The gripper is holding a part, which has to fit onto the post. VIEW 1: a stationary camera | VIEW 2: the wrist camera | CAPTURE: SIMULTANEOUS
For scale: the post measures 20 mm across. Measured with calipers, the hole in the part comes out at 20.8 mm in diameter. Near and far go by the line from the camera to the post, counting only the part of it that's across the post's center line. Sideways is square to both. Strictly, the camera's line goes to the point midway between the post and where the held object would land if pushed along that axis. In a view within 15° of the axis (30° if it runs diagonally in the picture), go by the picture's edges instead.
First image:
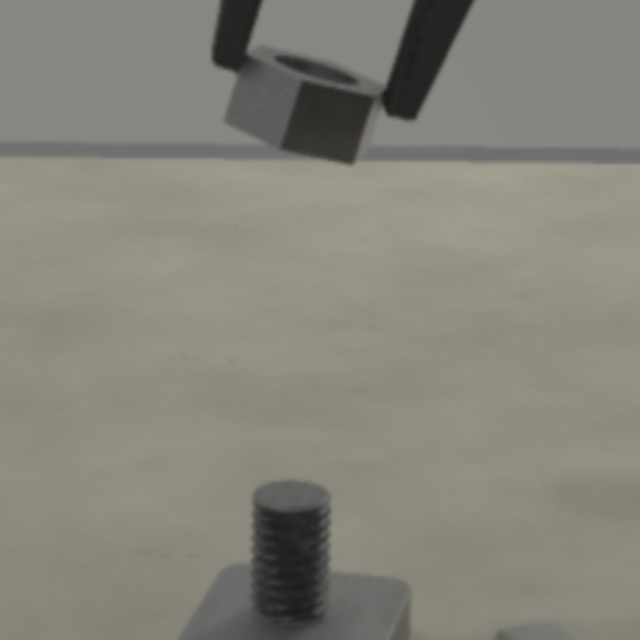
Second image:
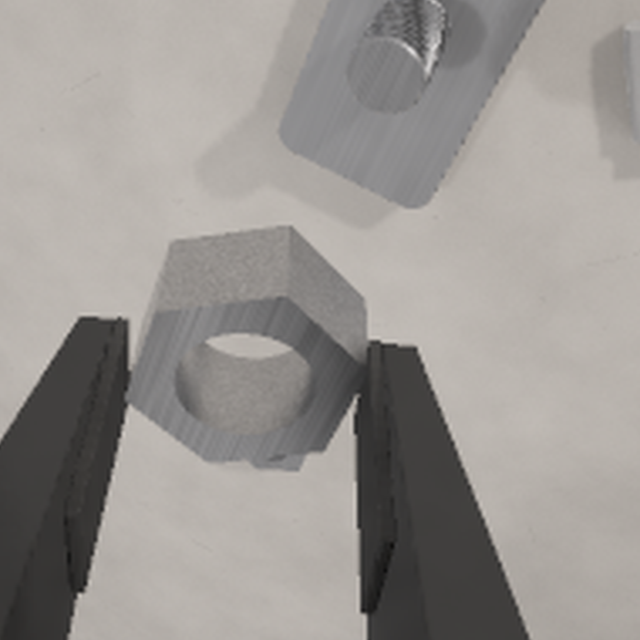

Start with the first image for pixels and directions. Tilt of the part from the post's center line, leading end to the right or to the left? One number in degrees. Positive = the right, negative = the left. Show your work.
Leading end at (294, 138)
10 mm back along its center line: (307, 98)
If it were straight, that would be at (295, 97)
The difference has a component of 12.2 px to the right
At about 4.3 px/mm, that's 12.2 / 4.3 = 2.8 mm
Its rear end leans asin(2.8 / 10) = 16° that way, so its leading end points to the left
Answer: -16
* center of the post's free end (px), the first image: (291, 493)
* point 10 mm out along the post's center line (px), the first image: (292, 454)
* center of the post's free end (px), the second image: (384, 77)
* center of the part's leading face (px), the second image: (251, 311)
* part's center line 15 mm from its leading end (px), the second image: (245, 377)
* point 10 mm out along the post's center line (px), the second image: (374, 96)
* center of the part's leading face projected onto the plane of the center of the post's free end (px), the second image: (382, 80)
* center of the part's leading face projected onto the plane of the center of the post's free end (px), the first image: (289, 494)
